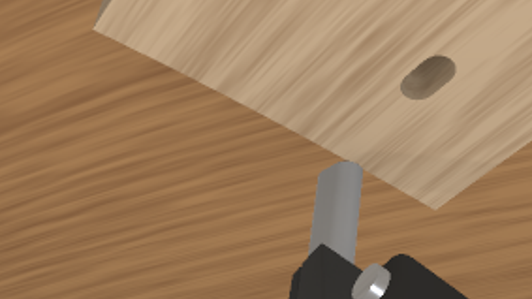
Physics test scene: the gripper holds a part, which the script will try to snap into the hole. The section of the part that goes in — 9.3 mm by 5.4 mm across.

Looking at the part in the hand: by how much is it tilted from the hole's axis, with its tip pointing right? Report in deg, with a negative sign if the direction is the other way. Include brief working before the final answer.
Tip at (340, 172)
10 mm back along its center line: (334, 222)
If it were straight, that would be at (345, 215)
The difference has a component of 12.0 px left
At about 5.89 px/mm, that's 12.0 / 5.89 = 2.0 mm
Its tail end leans asin(2.0 / 10) = 12° that way, so its tip points right
So: 12
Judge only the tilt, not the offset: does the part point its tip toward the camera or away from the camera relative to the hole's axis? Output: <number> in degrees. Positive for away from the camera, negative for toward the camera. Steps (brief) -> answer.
Tip at (340, 172)
10 mm back along its center line: (334, 222)
If it were straight, that would be at (345, 215)
The difference has a component of 7.1 px away from the camera
At about 3.83 px/mm, that's 7.1 / 3.83 = 1.9 mm
Its tail end leans asin(1.9 / 10) = 11° that way, so its tip points toward the camera
So: -11
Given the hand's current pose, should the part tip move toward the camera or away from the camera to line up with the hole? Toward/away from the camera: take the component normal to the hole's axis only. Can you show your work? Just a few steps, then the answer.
Tip at (340, 172), hole at (428, 78)
Gap along the axis ≈ 1.4 mm
Pushed straight in, it lands at (339, 166)
Its miss has a component of 73.3 px away from the camera
Scale that way ≈ 4.32 px/mm
Offset = 73.3 / 4.32 = 17.0 mm
So: toward
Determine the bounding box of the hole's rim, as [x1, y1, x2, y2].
[400, 55, 455, 100]
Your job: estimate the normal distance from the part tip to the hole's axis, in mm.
24.2 mm
